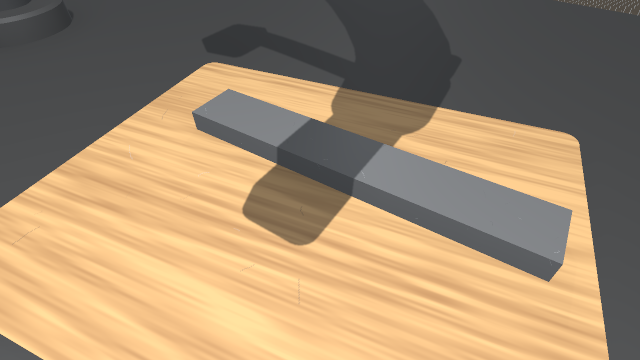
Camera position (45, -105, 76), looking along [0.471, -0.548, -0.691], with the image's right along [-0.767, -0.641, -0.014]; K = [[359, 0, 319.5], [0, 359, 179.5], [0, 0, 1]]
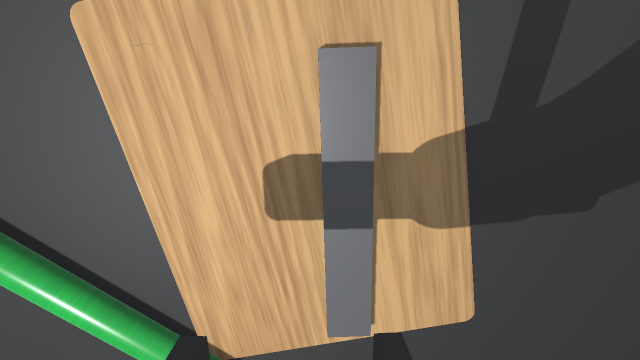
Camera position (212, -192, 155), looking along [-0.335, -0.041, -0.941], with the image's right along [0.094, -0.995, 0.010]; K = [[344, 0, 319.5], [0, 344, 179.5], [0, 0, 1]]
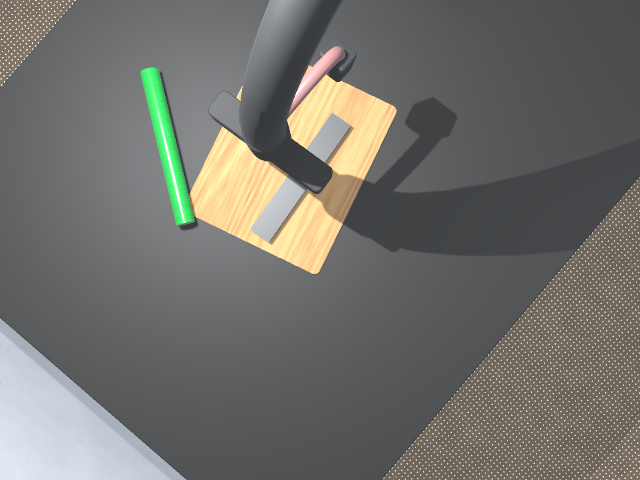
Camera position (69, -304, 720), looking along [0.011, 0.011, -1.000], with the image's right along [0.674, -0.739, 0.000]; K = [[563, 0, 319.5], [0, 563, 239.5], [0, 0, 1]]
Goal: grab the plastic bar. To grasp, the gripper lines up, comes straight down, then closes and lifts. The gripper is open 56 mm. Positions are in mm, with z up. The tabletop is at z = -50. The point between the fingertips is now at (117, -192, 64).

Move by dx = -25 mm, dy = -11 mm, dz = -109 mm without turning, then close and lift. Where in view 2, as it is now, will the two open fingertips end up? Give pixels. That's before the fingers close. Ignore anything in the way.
(273, 249) and (357, 248)

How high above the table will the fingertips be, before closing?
4 mm

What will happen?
A finger hits the plastic bar on the way in.

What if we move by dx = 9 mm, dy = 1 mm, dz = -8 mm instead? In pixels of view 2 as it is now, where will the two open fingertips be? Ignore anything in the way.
(212, 314) and (369, 311)

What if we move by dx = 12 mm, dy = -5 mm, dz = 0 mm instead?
(223, 323) and (391, 320)

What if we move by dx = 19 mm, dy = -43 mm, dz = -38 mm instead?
(335, 253) and (464, 251)

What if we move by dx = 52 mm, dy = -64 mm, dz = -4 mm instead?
(418, 227) and (597, 224)
